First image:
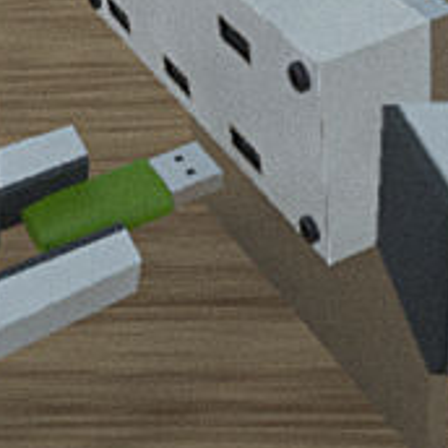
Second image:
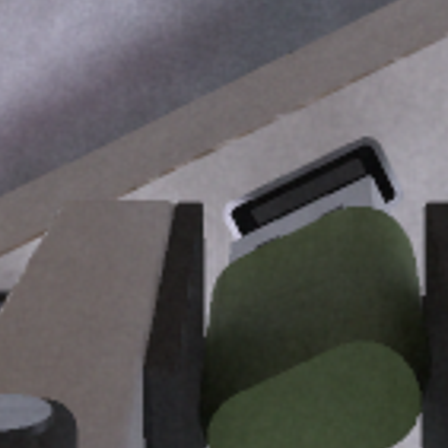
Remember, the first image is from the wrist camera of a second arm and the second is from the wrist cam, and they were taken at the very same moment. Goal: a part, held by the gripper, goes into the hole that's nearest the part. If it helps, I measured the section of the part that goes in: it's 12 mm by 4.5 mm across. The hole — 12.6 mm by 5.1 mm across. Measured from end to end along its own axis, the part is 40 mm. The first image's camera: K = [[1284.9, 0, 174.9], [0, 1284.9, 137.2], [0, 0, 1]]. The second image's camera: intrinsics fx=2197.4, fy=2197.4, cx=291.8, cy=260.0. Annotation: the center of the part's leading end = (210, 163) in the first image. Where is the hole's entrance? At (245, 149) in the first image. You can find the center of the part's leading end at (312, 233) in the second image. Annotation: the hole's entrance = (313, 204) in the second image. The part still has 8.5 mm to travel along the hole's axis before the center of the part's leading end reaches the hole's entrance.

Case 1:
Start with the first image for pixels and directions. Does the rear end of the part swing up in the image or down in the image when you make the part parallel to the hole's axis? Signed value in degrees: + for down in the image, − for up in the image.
0
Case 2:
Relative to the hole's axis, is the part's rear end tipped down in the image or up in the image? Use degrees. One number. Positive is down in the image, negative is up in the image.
0
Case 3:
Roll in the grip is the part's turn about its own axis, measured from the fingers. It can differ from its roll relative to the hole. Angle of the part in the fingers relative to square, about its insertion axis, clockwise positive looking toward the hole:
-27°
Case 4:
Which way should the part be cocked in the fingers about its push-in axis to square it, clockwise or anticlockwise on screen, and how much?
clockwise, 27°
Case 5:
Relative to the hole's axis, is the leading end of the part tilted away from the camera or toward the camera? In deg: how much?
0 degrees
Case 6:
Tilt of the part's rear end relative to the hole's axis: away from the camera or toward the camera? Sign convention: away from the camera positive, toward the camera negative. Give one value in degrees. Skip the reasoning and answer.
0
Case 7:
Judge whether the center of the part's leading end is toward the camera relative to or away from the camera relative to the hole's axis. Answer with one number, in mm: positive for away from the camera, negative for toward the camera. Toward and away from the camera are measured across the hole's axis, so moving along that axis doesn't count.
-0.1
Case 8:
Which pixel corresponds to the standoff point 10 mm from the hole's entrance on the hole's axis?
(203, 166)
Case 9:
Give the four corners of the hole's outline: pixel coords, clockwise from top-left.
(230, 124), (259, 155), (261, 174), (232, 143)
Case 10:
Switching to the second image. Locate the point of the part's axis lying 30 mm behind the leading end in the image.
(313, 365)
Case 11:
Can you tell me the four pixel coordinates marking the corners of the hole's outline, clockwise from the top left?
(228, 210), (370, 141), (398, 197), (257, 265)
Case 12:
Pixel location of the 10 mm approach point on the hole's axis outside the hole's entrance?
(313, 238)
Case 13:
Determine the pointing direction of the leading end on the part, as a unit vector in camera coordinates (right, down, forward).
[0.01, -0.29, 0.96]
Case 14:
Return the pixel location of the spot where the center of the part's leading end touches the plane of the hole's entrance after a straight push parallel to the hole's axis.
(312, 204)
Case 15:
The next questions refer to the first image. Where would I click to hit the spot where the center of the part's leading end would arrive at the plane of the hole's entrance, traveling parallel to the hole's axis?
(245, 149)
